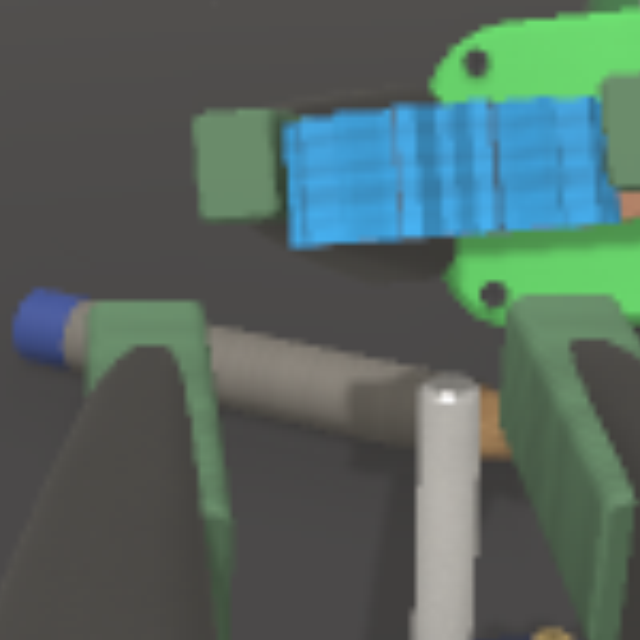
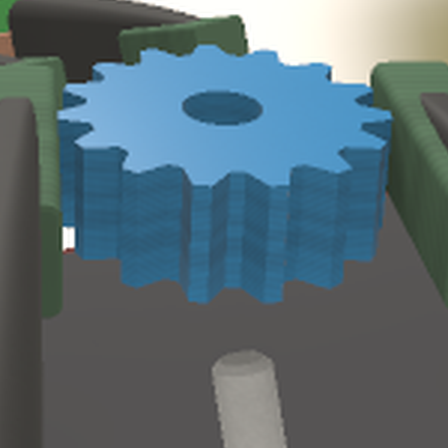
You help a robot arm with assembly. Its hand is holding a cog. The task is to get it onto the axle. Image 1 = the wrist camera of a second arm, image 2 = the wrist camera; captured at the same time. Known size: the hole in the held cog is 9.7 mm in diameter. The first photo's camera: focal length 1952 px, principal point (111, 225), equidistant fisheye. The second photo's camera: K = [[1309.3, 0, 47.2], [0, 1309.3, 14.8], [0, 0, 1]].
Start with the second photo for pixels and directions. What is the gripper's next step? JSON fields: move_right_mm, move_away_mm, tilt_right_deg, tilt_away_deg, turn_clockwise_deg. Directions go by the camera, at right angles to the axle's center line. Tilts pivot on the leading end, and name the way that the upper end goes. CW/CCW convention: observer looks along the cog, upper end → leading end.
{"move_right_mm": -0.1, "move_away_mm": 1.8, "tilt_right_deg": -10, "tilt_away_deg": 19, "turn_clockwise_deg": 0}

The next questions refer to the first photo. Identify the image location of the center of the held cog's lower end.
(456, 235)

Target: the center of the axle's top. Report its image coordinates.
(450, 383)

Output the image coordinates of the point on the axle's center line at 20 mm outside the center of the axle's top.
(453, 230)

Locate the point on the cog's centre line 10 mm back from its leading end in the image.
(450, 151)

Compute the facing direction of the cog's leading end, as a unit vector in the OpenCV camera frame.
[0.07, 1.00, -0.02]

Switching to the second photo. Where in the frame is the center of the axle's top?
(240, 358)

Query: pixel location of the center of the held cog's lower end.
(217, 214)

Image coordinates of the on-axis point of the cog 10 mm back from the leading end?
(220, 141)

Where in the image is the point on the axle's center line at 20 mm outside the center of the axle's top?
(214, 202)

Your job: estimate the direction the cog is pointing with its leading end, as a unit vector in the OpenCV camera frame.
[0.01, 0.93, 0.36]

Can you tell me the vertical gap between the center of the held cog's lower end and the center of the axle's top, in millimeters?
19

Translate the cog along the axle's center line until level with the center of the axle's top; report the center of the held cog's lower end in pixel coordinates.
(242, 362)

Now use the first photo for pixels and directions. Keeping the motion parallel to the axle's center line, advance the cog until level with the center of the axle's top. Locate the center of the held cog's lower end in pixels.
(453, 378)
